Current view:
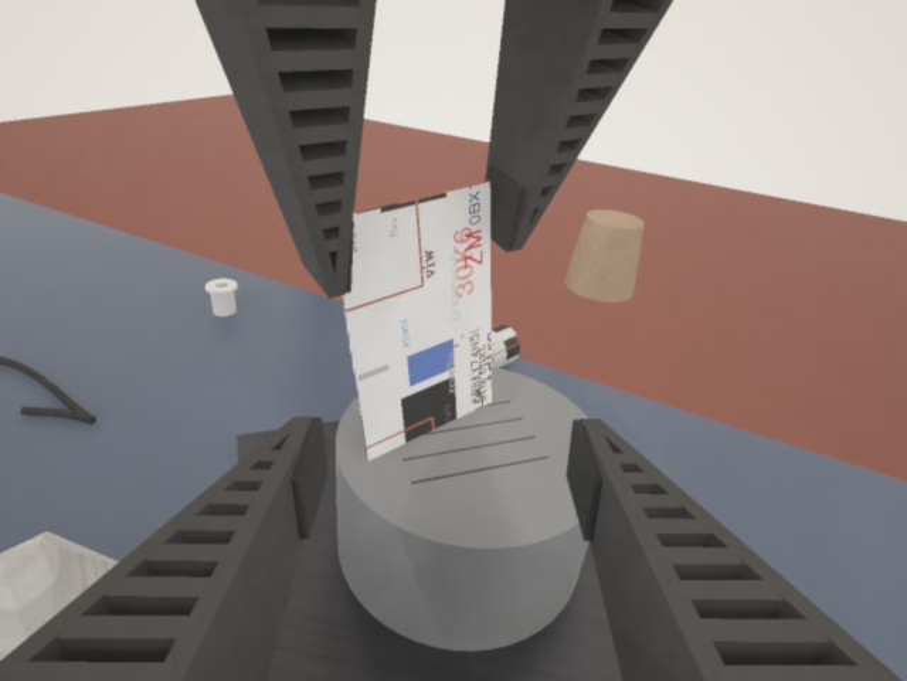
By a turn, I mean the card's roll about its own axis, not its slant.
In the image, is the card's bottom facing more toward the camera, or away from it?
away
